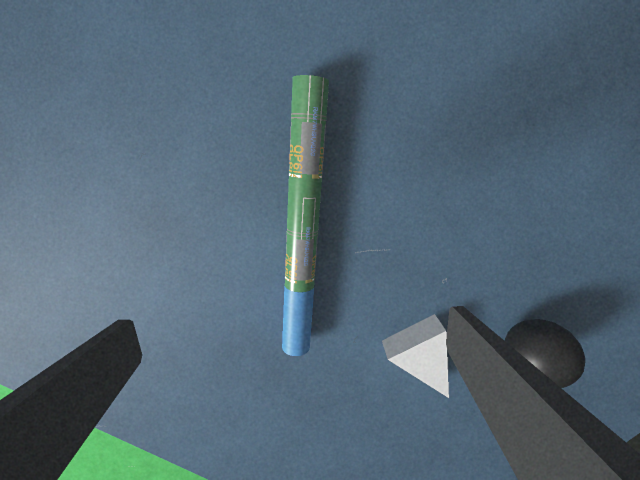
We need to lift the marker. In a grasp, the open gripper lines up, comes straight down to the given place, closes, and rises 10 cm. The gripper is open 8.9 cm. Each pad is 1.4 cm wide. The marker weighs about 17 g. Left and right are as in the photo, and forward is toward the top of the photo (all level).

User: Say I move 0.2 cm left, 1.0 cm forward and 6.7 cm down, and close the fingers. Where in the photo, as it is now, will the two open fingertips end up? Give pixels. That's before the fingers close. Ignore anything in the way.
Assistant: (209, 236) and (389, 228)

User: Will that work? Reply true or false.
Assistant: false
